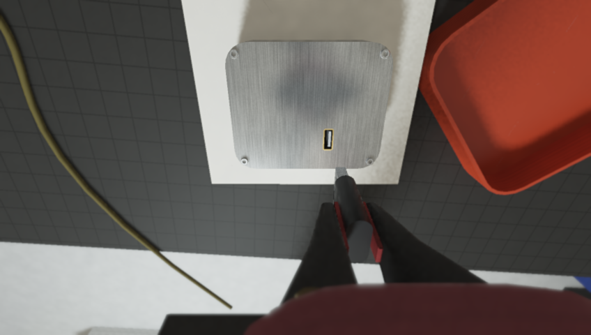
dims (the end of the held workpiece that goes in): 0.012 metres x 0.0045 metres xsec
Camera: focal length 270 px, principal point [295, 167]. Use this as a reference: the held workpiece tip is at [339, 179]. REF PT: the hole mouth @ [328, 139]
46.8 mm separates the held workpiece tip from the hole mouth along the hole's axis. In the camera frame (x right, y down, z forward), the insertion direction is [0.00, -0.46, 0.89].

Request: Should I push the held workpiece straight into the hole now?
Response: Yes. It's lined up and straight, so push it straight in.
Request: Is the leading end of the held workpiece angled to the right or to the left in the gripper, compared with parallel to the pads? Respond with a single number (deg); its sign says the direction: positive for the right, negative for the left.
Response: 0
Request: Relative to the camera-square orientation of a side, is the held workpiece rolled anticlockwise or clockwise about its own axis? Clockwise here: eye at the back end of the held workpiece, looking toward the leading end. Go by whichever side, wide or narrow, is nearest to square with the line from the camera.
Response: clockwise
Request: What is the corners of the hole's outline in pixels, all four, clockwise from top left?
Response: [324, 129], [332, 129], [331, 149], [323, 149]
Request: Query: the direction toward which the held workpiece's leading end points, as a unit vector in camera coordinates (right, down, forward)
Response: [0.00, -0.46, 0.89]
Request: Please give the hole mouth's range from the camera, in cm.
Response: 16.3 cm
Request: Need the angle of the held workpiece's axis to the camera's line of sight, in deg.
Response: 31°
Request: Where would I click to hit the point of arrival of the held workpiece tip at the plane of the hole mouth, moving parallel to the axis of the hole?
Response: [328, 139]
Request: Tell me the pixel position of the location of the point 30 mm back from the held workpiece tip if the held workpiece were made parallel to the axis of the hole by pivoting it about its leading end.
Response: [352, 222]
